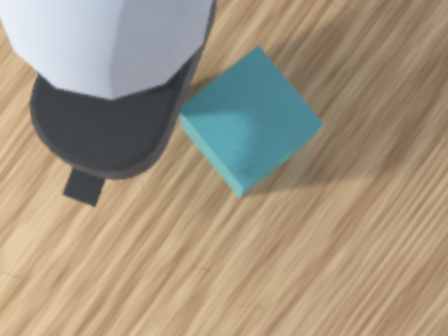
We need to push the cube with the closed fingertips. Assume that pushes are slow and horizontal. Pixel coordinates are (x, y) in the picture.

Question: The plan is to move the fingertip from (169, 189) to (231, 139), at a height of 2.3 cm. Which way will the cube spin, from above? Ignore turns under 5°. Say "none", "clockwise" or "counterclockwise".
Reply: none
